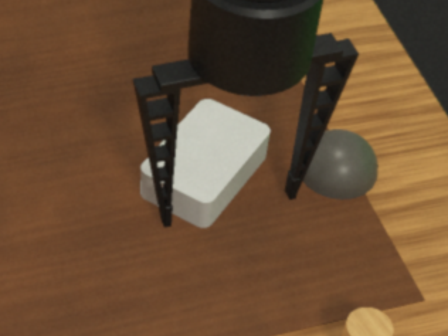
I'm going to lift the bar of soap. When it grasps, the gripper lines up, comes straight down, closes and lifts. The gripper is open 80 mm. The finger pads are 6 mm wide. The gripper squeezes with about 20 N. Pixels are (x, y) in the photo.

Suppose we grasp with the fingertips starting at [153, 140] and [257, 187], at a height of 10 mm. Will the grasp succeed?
Yes.
